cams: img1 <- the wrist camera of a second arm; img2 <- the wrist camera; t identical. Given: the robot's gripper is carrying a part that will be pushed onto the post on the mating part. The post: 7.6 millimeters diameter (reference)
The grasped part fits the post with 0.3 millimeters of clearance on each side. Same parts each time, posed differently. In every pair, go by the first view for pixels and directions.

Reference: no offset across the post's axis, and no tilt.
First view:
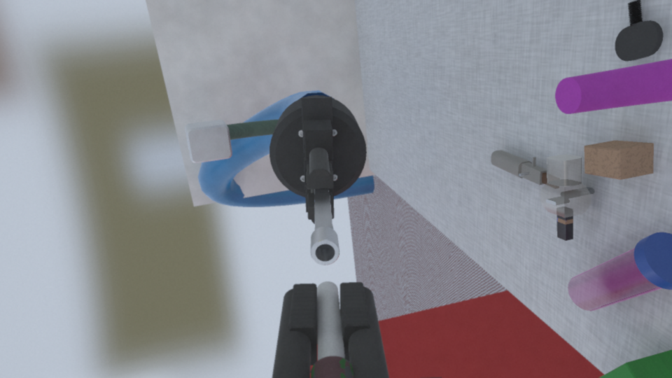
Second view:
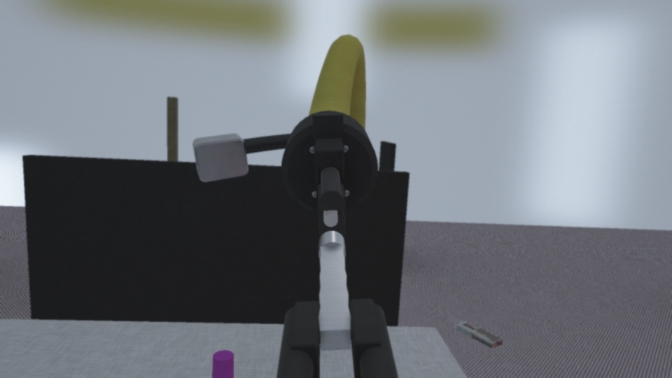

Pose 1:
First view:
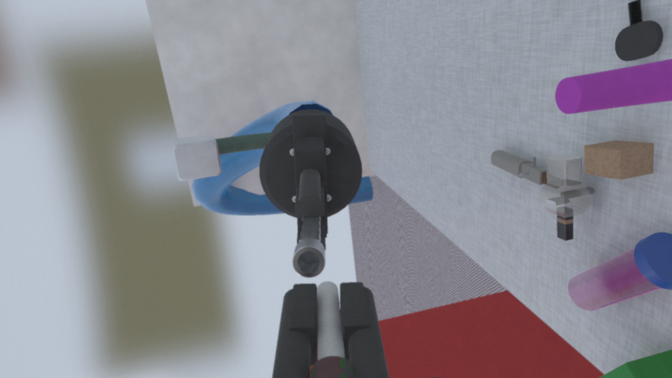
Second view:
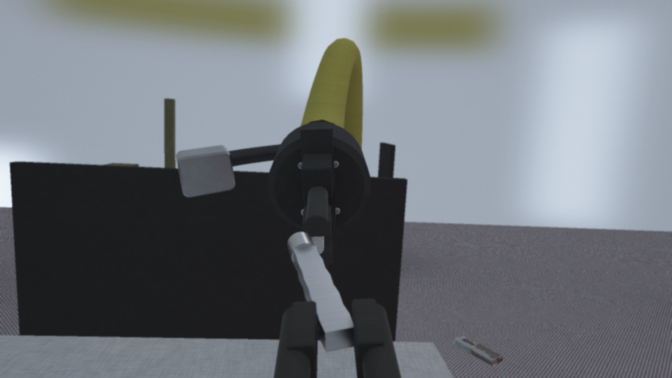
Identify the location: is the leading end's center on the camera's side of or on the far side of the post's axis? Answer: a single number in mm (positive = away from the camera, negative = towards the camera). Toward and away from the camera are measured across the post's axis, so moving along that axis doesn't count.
-7.3
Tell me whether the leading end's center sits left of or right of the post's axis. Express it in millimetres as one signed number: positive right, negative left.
-6.4
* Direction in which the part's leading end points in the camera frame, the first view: [0.04, 0.12, -0.99]

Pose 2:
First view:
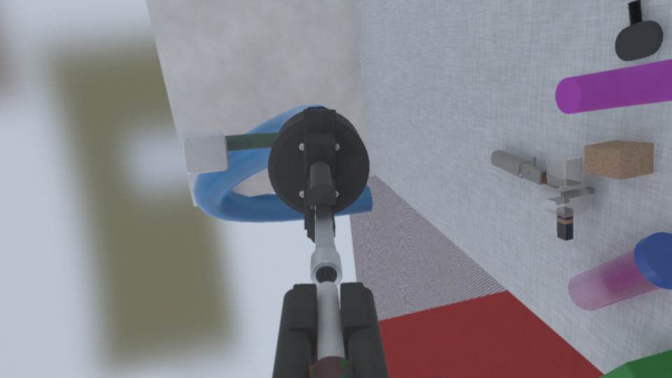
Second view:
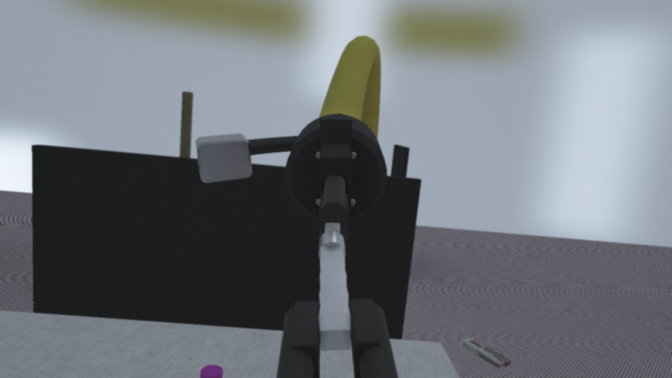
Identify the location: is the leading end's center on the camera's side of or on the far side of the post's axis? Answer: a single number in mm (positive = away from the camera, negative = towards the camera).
0.0
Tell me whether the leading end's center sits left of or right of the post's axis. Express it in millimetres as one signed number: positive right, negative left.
0.0
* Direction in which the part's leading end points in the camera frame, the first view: [0.05, 0.31, -0.95]

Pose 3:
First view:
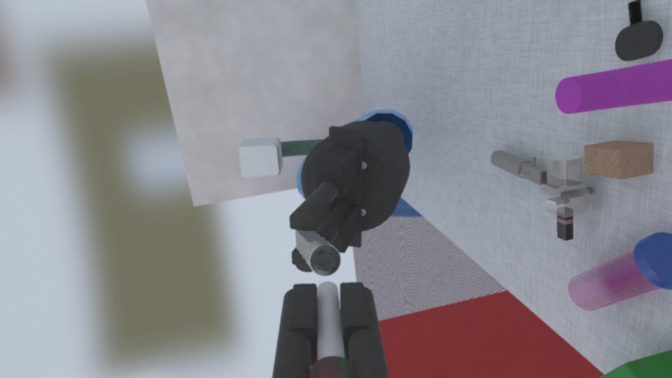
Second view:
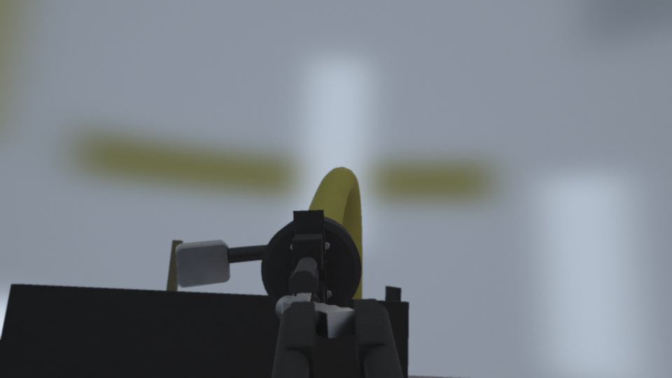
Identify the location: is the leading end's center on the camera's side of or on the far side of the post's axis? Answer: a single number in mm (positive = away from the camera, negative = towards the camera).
-5.7
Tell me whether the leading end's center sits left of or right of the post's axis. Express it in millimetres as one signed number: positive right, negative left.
-0.1
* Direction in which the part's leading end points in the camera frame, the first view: [0.19, 0.01, -0.98]
